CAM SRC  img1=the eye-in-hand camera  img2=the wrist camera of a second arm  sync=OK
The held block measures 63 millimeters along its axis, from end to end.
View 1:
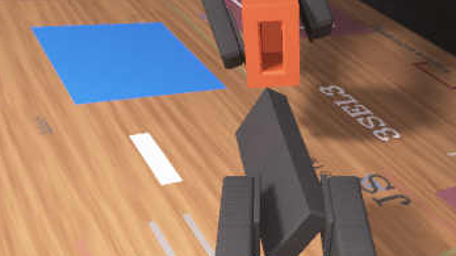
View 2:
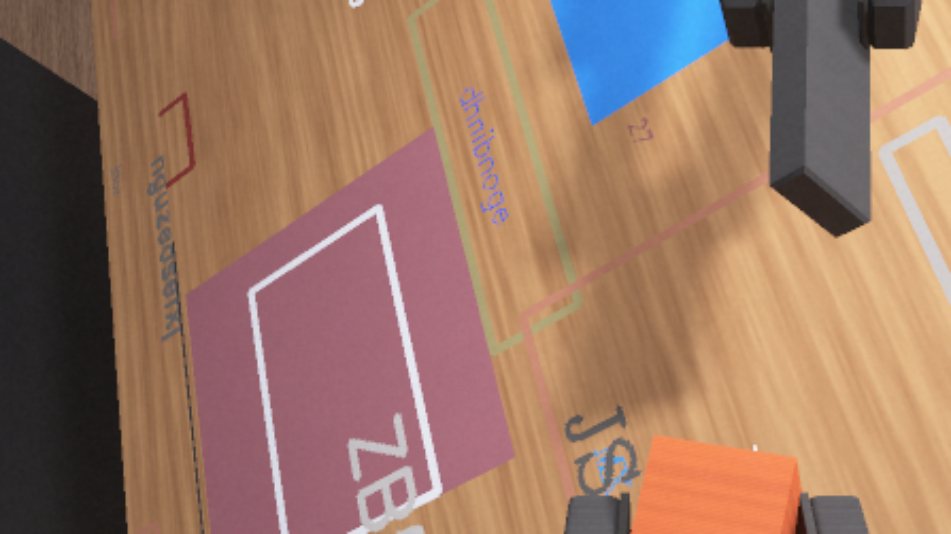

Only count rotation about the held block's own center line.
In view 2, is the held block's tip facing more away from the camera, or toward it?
toward

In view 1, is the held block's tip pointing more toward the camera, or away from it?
away

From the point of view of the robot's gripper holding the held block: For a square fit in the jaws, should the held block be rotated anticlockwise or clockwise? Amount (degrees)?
32° anticlockwise
